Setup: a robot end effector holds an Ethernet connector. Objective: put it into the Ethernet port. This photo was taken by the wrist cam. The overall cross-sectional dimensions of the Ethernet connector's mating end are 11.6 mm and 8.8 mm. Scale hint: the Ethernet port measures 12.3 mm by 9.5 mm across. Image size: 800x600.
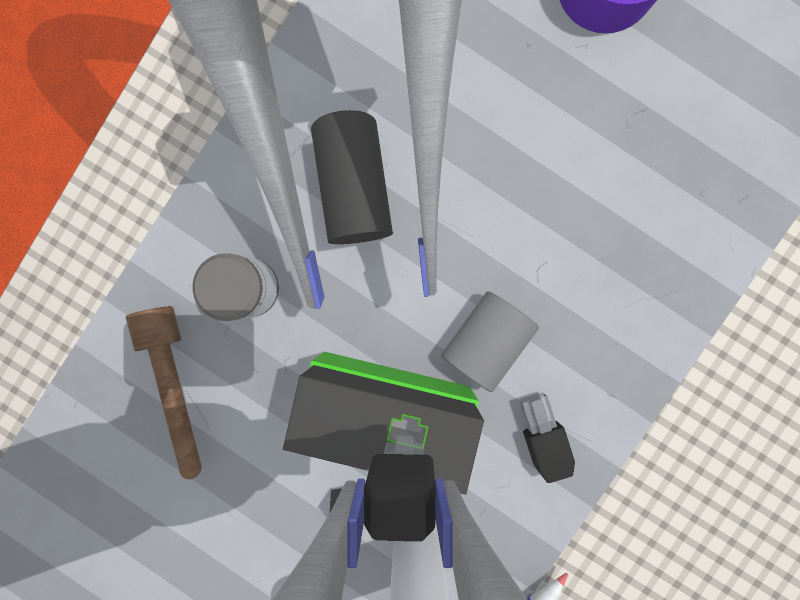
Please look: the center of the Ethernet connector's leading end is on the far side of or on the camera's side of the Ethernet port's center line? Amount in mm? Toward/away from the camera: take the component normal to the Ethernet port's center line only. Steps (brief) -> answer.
Tip at [404, 452], Ethernet port at [407, 433]
Gap along the axis ≈ 19.0 mm
Pushed straight in, it lands at [405, 432]
Its miss has a component of 1.1 px towards the camera
Scale that way ≈ 2.78 px/mm
Offset = 1.1 / 2.78 = 0.4 mm
=> camera's side, 0.4 mm
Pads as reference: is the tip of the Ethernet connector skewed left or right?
right
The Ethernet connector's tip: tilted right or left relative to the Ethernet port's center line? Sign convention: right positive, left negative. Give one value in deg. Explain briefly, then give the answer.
Tip at [404, 452]
30 mm back along its center line: [399, 503]
If it were straight, that would be at [403, 501]
The difference has a component of 3.3 px left
At about 4.17 px/mm, that's 3.3 / 4.17 = 0.8 mm
Its rear end leans asin(0.8 / 30) = 2° that way, so its tip points right
=> 2
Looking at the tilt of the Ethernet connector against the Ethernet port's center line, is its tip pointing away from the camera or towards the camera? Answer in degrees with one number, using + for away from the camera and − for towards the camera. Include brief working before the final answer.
Tip at [404, 452]
30 mm back along its center line: [399, 503]
If it were straight, that would be at [403, 501]
The difference has a component of 2.5 px away from the camera
At about 4.13 px/mm, that's 2.5 / 4.13 = 0.6 mm
Its rear end leans asin(0.6 / 30) = 1° that way, so its tip points towards the camera
=> -1
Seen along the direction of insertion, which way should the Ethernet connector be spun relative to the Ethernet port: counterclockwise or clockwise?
It should be spun clockwise.
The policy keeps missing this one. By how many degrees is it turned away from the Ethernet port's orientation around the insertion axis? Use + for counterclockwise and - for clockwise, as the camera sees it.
13°
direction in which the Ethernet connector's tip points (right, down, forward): [0.05, -0.04, 1.00]
